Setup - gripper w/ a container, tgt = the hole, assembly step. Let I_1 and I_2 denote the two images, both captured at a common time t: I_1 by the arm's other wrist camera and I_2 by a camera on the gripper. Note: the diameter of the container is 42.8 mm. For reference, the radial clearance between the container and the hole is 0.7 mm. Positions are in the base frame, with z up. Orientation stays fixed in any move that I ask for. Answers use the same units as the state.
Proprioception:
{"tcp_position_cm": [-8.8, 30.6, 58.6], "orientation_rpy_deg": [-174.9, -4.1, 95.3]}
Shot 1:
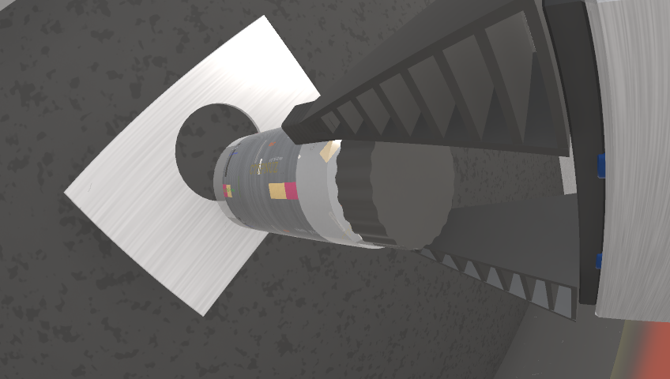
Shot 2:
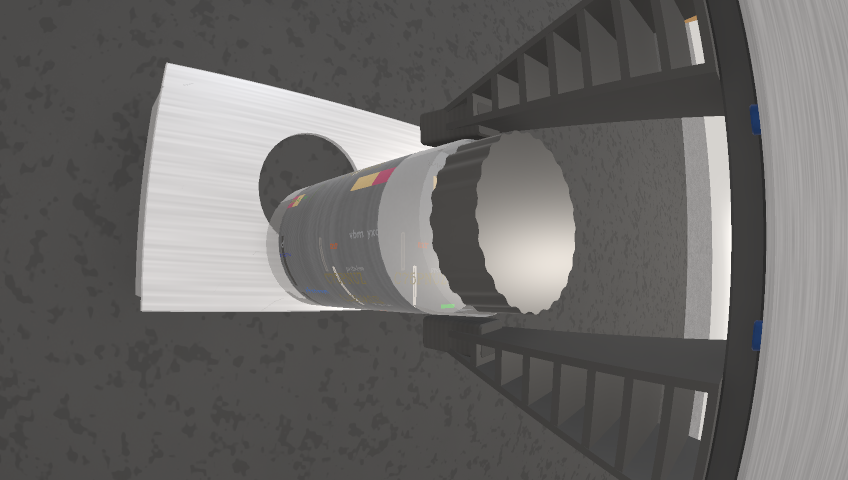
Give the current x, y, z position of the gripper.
[-8.8, 30.6, 58.6]
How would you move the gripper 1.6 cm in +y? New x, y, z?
[-8.8, 32.2, 58.6]
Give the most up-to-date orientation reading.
[-174.9, -4.1, 95.3]
